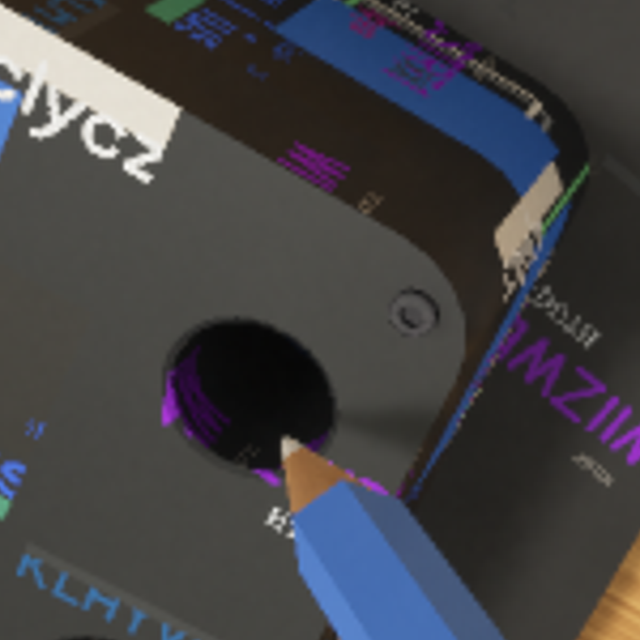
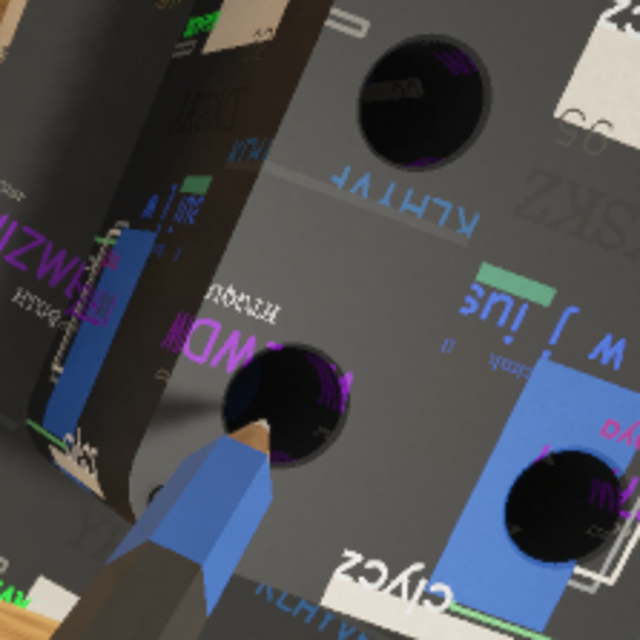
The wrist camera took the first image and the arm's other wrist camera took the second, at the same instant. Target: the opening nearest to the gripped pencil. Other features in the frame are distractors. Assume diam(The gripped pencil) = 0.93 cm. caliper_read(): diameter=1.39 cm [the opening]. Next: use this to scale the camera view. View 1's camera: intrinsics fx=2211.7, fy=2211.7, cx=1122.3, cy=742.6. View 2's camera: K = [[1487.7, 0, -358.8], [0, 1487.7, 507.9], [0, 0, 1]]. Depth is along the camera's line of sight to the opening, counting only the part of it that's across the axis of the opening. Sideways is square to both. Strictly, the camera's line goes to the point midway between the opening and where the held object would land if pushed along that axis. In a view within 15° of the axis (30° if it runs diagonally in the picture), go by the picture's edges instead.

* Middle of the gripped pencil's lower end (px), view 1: [287, 442]
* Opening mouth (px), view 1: [250, 399]
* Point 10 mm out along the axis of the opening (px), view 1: [209, 444]
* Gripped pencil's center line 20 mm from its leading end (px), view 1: [345, 529]
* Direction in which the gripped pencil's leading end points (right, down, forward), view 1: [-0.51, -0.44, 0.74]
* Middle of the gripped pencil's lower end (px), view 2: [263, 423]
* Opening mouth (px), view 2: [285, 406]
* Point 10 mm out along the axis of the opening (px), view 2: [321, 420]
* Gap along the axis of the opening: 8 mm
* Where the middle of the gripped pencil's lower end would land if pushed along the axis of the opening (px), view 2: [236, 412]
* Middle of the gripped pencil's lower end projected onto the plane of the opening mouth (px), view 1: [317, 407]
